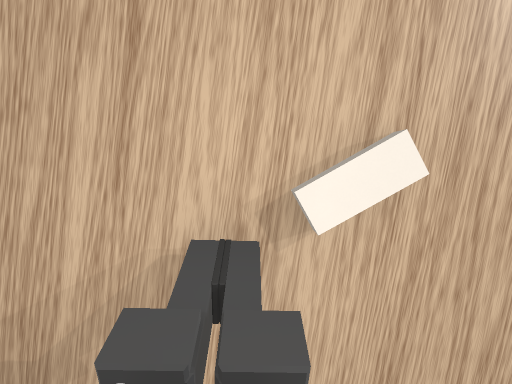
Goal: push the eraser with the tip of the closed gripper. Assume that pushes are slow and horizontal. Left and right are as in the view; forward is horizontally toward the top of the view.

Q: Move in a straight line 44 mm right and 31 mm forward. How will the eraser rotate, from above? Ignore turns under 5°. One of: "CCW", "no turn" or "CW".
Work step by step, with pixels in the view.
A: The push goes from (225, 256) to (324, 186).
In the view, it goes mostly right.
The center of mass is at (357, 182).
The push's line passes above the center of mass.
Pushing right, above the center of mass, turns it clockwise.
Answer: CW
